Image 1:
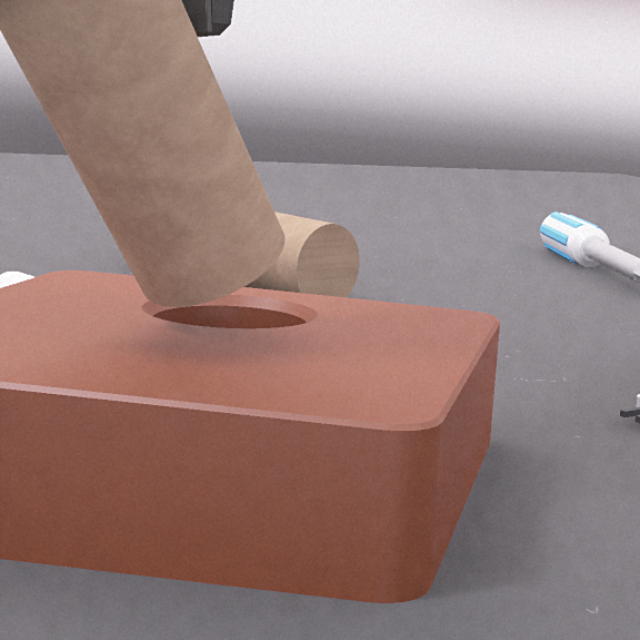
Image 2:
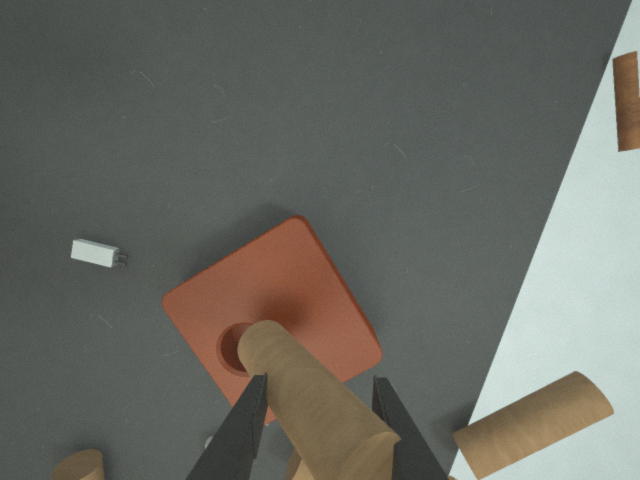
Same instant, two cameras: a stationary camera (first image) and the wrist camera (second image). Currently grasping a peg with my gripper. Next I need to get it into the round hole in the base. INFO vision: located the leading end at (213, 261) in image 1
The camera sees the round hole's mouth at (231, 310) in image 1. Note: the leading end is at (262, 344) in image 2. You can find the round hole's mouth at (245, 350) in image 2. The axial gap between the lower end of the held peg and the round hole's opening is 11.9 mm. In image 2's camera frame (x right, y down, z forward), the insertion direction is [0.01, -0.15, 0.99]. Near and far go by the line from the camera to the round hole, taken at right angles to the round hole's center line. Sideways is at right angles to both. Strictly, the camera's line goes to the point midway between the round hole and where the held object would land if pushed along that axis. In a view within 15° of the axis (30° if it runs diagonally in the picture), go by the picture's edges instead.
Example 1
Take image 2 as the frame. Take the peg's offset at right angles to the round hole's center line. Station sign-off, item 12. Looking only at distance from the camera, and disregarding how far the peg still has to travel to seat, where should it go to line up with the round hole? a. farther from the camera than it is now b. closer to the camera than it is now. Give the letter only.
a

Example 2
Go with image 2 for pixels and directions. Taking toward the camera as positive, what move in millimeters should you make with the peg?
-13.9 mm

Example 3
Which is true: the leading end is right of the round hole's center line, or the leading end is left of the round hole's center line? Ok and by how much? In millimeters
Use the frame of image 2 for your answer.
Right, 7.7 mm

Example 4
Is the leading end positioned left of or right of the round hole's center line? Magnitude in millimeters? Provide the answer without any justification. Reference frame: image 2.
Right, 7.7 mm
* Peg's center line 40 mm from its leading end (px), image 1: (113, 56)
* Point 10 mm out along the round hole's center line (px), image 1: (232, 259)
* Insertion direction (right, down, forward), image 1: [-0.09, 0.96, 0.25]
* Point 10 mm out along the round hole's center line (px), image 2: (240, 359)
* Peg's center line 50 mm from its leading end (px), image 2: (307, 399)
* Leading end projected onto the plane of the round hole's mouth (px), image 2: (266, 334)
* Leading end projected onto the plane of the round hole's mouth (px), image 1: (212, 326)
